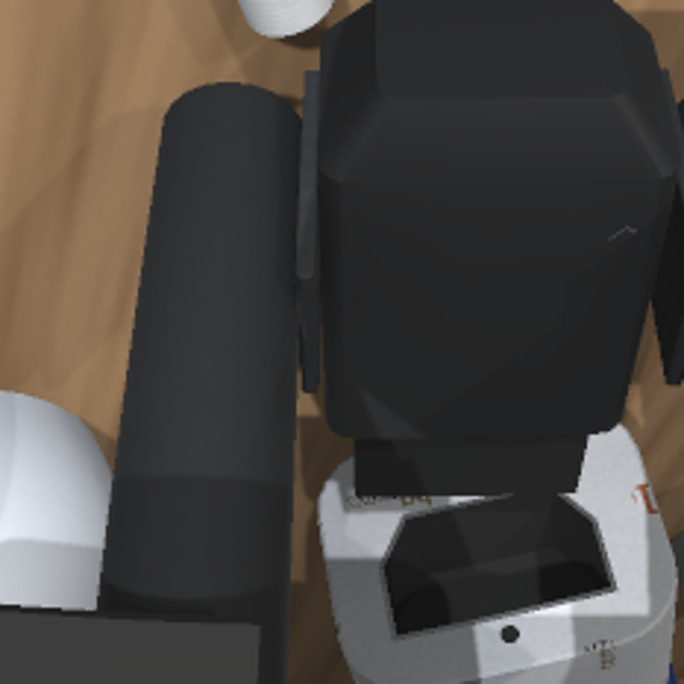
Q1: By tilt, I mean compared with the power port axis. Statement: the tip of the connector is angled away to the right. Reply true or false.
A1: false

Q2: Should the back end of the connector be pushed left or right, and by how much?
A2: Left, 8°

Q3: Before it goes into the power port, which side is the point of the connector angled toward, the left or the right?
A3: It's angled toward the left.

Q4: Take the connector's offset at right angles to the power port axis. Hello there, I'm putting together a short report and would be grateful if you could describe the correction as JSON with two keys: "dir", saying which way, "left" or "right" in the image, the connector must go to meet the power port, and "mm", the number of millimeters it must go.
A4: {"dir": "right", "mm": 1}

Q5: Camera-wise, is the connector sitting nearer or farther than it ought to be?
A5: farther

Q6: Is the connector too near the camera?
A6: No

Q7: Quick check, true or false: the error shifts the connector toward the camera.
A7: False

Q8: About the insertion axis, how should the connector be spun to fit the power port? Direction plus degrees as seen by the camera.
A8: CCW 9°

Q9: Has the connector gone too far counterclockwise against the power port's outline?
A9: No

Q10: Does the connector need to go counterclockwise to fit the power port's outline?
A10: Yes
